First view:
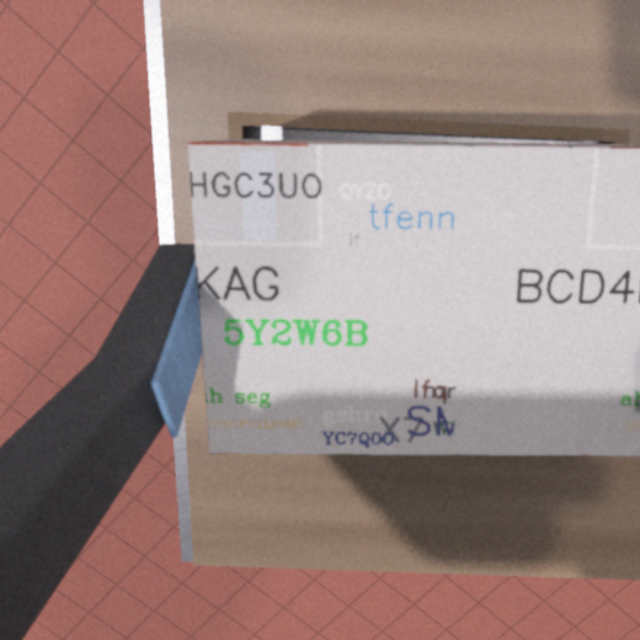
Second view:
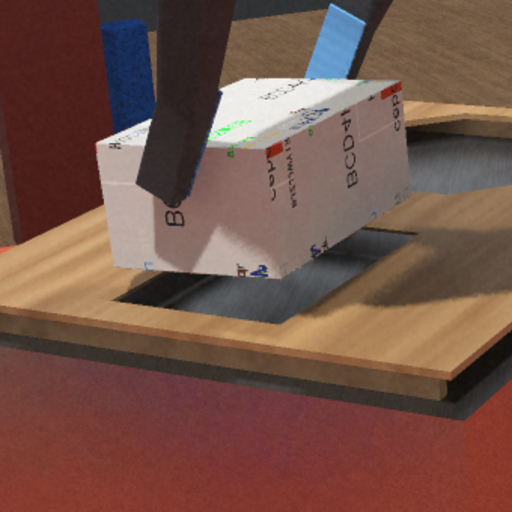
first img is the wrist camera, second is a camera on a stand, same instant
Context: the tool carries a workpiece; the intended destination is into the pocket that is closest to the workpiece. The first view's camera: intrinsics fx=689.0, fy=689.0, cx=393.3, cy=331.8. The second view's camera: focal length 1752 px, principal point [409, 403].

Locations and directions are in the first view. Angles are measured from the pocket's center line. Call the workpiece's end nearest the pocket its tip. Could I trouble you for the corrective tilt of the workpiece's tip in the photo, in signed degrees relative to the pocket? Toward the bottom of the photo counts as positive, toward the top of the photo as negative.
-2°
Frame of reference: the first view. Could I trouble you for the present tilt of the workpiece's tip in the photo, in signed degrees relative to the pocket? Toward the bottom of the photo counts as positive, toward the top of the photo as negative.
+2°
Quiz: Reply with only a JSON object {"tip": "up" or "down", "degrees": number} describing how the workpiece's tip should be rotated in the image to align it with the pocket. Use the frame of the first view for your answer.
{"tip": "up", "degrees": 2}
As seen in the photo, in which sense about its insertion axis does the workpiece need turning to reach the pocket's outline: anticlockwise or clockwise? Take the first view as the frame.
clockwise
